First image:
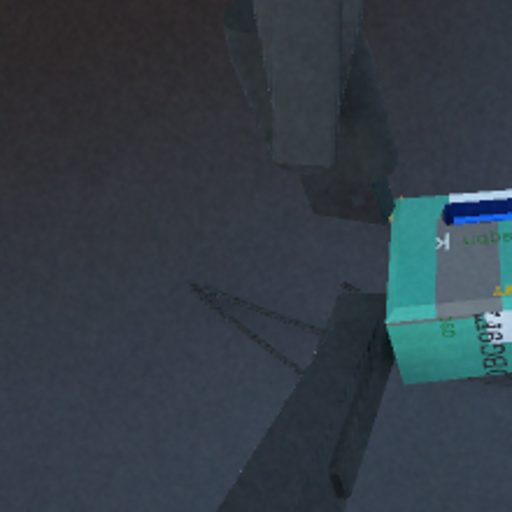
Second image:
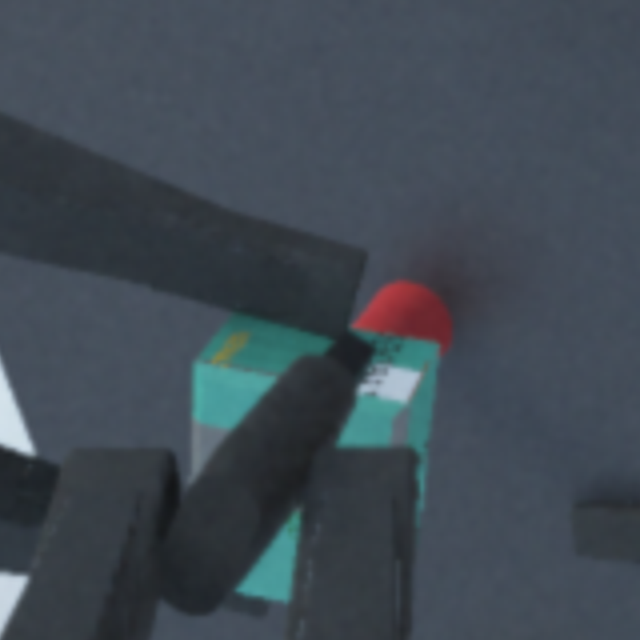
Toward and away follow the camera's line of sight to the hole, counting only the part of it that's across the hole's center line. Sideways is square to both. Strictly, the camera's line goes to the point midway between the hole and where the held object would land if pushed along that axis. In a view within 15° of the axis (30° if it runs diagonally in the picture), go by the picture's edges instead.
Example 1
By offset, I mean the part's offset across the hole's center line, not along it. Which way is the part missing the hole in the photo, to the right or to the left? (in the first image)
It's missing it to the left.
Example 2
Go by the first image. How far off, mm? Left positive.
19.6 mm
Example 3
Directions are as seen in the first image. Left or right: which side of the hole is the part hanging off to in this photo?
left
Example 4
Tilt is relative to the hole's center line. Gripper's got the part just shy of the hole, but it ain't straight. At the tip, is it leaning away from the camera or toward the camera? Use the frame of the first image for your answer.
Away
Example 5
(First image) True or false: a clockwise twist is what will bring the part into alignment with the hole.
False
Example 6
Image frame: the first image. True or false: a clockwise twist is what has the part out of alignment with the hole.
True
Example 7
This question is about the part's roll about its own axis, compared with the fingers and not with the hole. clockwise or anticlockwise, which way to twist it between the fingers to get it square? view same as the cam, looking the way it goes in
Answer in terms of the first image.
anticlockwise
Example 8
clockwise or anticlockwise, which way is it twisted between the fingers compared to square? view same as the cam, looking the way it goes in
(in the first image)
clockwise
